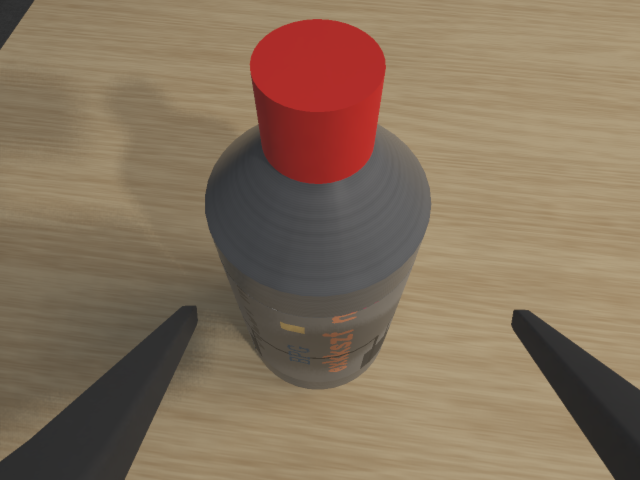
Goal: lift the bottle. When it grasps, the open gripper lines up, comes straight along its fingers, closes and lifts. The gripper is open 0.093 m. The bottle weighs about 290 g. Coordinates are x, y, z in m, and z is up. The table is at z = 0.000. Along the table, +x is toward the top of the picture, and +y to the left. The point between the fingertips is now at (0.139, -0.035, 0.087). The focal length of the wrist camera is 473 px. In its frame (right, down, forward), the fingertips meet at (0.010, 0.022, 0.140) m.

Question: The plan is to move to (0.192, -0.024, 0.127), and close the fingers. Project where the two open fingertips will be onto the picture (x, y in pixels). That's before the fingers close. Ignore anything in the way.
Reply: (150, 79) and (485, 83)

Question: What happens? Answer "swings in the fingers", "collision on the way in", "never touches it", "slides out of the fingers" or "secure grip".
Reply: secure grip
